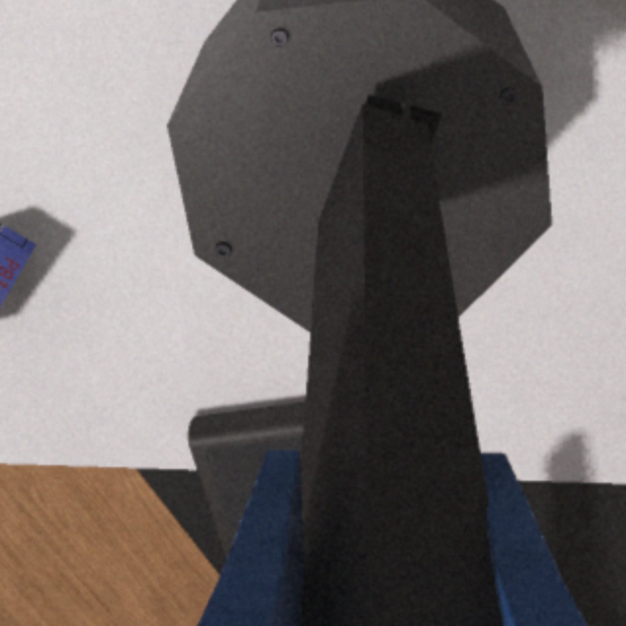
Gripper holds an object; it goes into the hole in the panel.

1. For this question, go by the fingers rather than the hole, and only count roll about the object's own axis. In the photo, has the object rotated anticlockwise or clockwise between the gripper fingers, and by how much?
It has rotated 20.7° clockwise between the fingers.
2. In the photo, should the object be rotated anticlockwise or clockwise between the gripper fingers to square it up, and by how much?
It should be rotated 20.7° anticlockwise between the fingers.
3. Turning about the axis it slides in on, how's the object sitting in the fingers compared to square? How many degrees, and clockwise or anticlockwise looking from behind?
20.7 degrees clockwise
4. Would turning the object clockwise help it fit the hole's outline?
No.
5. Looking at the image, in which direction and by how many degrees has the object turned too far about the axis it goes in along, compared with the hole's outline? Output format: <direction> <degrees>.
clockwise 3.3
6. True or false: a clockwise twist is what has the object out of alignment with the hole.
True
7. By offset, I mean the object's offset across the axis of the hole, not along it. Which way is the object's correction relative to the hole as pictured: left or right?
Right
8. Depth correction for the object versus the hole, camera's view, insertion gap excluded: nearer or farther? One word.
farther
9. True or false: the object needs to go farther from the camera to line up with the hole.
True
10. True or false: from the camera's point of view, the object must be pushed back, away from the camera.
True
